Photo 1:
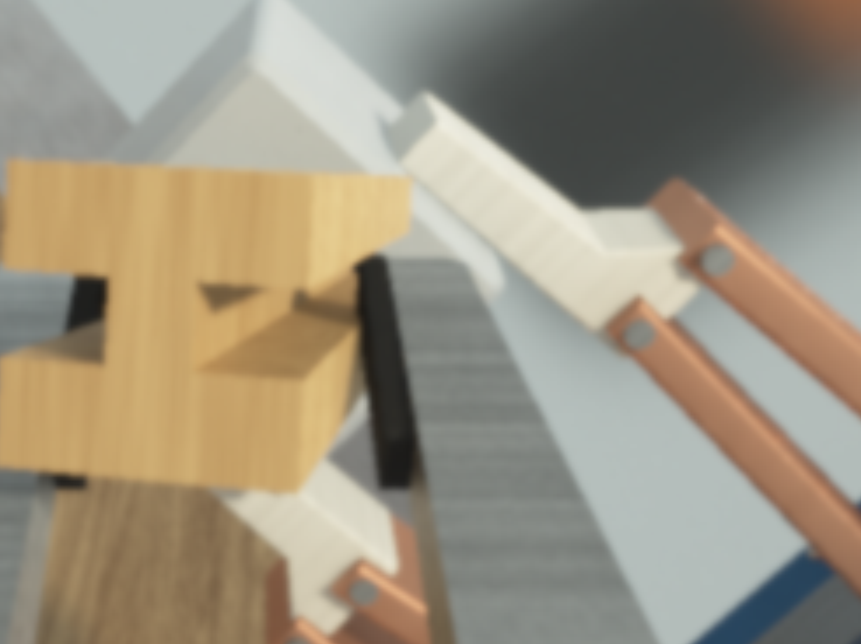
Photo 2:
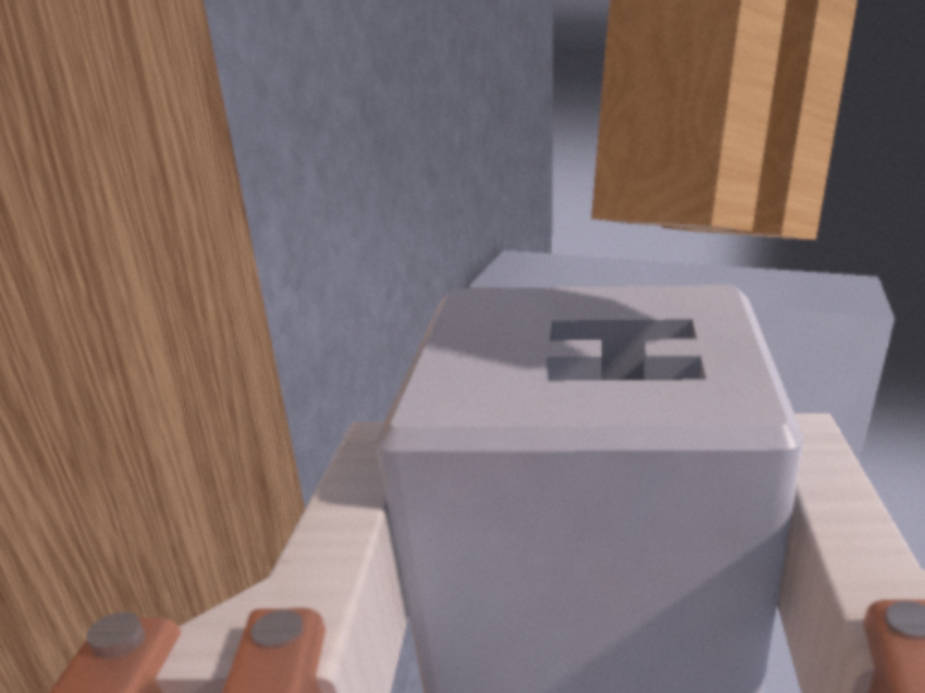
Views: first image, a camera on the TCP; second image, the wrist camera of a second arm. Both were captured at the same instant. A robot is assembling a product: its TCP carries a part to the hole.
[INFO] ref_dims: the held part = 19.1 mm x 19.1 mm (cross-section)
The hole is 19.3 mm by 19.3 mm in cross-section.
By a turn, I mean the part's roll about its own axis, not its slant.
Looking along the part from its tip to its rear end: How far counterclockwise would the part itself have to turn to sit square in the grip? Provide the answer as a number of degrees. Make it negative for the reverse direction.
-3
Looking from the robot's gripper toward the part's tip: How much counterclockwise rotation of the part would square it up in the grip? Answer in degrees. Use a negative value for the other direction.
3
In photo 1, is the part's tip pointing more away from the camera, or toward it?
away
